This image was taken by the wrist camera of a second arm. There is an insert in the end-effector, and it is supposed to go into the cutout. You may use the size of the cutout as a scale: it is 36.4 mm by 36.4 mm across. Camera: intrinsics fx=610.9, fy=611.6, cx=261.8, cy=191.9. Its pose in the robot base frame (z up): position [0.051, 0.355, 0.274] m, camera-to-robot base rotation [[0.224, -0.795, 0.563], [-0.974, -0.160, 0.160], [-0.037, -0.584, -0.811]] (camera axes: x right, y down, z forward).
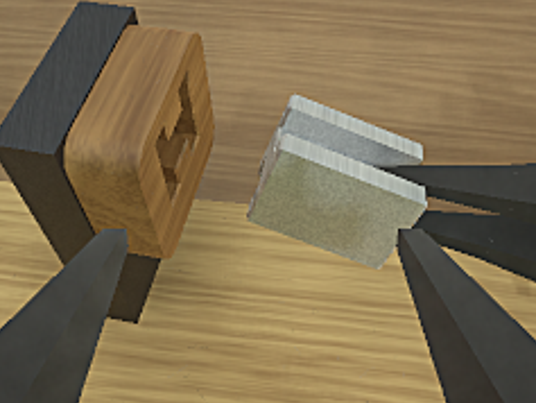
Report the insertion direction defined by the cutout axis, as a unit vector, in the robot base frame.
[0.00, 1.00, 0.00]
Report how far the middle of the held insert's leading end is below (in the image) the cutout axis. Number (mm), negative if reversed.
1.0
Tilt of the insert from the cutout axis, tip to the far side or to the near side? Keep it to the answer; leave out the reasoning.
Near side
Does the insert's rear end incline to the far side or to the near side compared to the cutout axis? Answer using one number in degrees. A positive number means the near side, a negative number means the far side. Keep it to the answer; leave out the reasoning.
-15
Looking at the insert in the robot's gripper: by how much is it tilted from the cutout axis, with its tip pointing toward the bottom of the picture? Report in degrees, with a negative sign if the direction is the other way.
-12
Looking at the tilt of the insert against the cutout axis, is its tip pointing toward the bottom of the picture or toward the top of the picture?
Up
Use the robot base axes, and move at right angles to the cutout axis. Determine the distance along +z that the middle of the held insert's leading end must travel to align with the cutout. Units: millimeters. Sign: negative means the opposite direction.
-1.1
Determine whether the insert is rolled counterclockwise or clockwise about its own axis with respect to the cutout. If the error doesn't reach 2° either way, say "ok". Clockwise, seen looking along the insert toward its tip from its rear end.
Clockwise
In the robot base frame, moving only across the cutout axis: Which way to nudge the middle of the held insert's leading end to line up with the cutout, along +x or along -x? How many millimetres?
2.1 mm +x
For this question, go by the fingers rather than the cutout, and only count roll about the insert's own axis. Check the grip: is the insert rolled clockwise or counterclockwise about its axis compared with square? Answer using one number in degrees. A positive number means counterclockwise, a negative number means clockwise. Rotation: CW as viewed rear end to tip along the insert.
-15
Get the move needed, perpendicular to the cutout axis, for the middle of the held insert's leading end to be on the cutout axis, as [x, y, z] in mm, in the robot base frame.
[2.1, 0.0, -1.1]
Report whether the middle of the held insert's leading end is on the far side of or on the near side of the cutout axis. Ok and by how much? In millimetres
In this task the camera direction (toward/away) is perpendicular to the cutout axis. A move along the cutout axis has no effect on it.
Can't tell exactly from this view: probably between 11.0 mm to the near side and 1.0 mm to the far side. A closer look or another angle would help.
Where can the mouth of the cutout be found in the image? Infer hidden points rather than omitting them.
(180, 139)
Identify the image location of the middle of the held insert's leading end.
(268, 155)
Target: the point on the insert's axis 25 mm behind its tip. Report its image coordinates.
(330, 179)
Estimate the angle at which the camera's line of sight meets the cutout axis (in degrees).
72
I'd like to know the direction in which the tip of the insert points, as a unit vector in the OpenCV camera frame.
[-0.93, -0.35, -0.11]
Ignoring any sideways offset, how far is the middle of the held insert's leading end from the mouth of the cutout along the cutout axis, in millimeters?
35.5 mm
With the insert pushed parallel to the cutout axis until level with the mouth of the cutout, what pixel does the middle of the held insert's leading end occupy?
(177, 141)
